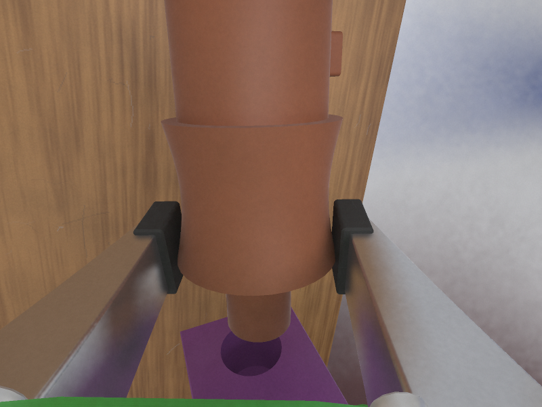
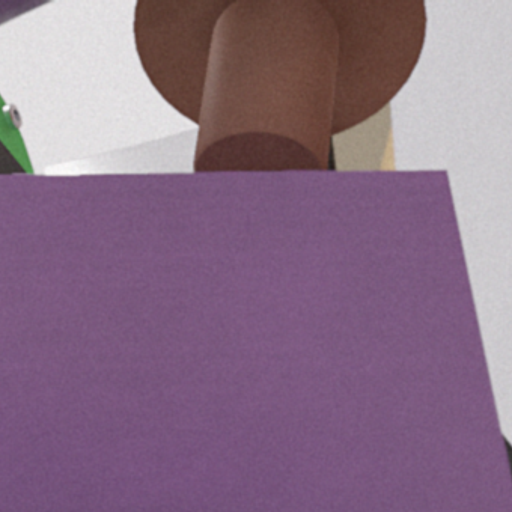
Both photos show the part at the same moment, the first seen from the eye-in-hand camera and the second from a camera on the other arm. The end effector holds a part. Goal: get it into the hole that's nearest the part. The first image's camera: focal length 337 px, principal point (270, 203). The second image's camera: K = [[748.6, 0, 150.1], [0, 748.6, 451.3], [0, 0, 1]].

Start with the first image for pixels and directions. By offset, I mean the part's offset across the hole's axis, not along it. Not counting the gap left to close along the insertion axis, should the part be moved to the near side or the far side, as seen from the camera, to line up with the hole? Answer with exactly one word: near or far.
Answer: far

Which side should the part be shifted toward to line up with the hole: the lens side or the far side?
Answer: the far side

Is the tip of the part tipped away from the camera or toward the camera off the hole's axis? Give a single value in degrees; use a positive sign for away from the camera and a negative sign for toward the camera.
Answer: -10

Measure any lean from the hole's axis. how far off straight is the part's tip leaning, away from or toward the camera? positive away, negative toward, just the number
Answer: -10°

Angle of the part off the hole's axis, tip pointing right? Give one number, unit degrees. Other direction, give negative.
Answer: -2

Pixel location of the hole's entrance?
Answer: (251, 347)

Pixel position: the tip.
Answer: (259, 321)

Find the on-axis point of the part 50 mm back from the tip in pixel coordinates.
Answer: (253, 146)

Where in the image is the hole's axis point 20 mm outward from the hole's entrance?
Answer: (246, 300)

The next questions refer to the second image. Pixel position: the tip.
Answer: (258, 176)

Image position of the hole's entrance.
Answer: (280, 269)

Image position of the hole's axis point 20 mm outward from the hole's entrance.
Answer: (268, 150)

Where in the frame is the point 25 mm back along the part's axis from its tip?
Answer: (276, 31)

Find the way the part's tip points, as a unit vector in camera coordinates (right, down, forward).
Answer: [-0.15, 0.95, -0.29]

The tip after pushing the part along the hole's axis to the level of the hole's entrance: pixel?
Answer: (265, 257)

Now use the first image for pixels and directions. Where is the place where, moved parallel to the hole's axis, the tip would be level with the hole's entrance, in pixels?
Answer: (261, 351)
